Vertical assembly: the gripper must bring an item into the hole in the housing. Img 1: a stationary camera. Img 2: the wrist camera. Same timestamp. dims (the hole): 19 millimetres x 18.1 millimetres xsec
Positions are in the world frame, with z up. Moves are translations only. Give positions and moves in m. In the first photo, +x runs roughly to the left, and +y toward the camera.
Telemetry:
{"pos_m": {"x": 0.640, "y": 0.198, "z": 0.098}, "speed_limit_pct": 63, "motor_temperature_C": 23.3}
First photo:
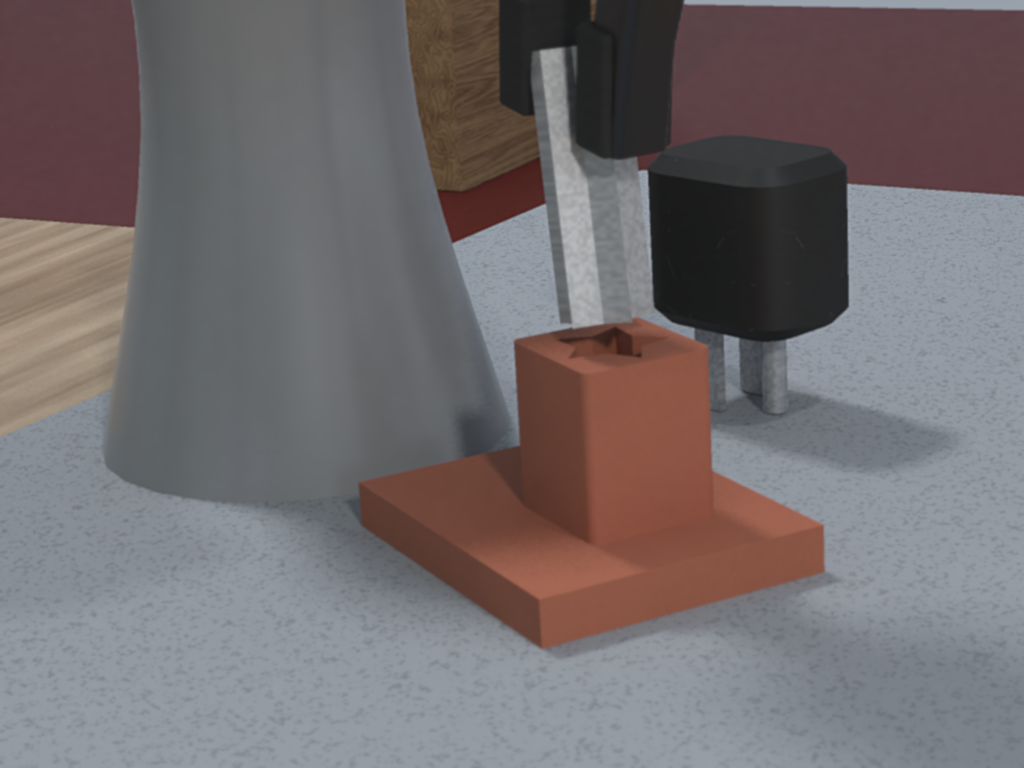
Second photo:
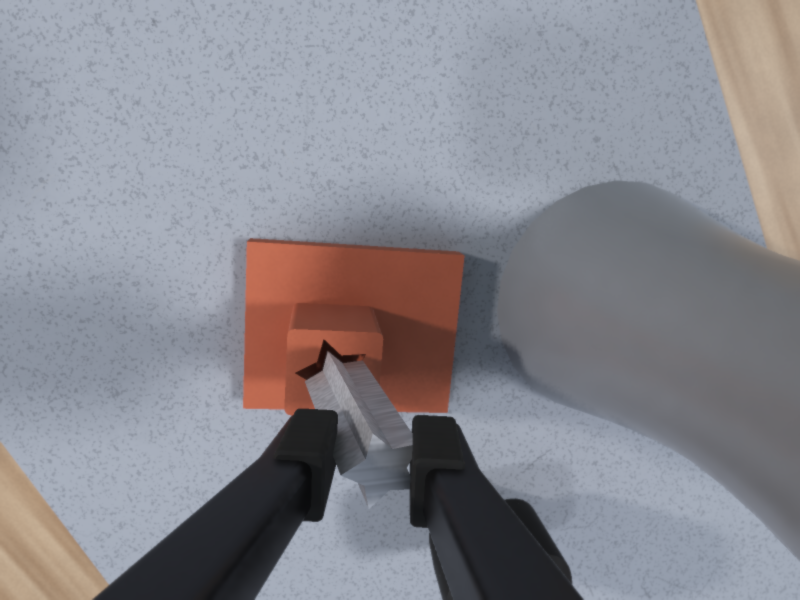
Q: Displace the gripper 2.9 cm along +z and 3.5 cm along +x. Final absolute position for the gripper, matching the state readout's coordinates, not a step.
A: {"x": 0.675, "y": 0.198, "z": 0.127}
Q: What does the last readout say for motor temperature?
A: 23.3 C
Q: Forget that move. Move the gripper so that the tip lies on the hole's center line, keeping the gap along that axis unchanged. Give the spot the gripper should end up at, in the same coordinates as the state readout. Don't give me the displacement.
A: {"x": 0.640, "y": 0.199, "z": 0.098}
